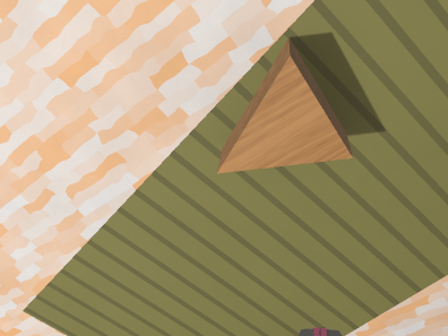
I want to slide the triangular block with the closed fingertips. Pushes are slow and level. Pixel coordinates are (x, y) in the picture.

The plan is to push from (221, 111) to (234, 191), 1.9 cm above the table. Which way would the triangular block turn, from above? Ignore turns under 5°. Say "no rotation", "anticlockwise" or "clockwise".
anticlockwise
